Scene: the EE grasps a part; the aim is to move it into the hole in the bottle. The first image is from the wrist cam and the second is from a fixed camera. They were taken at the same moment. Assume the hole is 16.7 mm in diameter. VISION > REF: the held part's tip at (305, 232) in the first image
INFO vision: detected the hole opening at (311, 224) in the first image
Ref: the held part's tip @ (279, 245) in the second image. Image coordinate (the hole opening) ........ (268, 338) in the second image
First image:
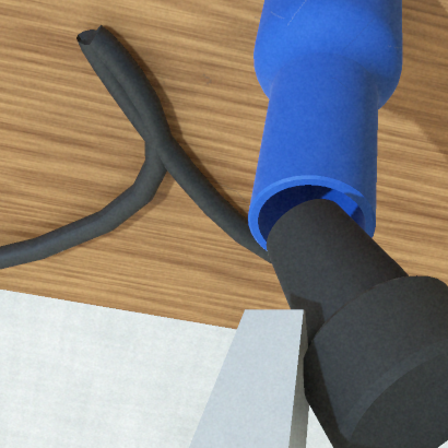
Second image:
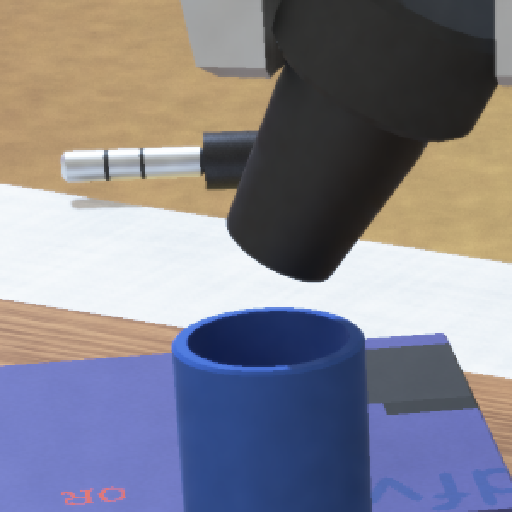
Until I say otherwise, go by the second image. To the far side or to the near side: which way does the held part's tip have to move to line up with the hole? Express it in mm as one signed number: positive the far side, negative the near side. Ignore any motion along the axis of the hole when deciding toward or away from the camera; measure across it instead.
-6.1
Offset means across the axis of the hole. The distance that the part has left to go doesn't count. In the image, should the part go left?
Yes
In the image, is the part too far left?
No
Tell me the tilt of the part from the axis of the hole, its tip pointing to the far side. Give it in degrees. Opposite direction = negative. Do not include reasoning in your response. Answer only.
+11
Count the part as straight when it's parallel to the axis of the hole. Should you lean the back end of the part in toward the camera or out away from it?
away
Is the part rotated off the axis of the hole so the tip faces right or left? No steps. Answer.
Left
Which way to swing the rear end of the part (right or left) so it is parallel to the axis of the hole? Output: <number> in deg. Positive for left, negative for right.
+28
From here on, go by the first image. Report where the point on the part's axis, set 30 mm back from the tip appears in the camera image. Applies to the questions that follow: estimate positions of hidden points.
(413, 393)
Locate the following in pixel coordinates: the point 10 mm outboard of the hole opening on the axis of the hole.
(306, 273)
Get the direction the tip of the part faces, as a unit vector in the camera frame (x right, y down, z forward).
[-0.50, -0.54, 0.68]
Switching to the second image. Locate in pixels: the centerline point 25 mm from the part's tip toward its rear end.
(389, 43)
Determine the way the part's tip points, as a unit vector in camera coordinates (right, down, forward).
[-0.47, 0.73, 0.50]
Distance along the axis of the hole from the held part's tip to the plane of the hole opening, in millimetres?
7.8 mm
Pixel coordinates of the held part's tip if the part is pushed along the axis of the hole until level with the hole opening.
(283, 317)
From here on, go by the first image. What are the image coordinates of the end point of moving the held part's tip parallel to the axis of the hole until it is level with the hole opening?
(309, 194)
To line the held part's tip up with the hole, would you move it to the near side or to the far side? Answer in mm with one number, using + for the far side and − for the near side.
+6.3
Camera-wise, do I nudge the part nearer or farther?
farther
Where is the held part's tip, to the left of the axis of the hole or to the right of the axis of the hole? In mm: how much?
Left, 0.8 mm
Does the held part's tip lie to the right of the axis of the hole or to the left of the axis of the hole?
Left
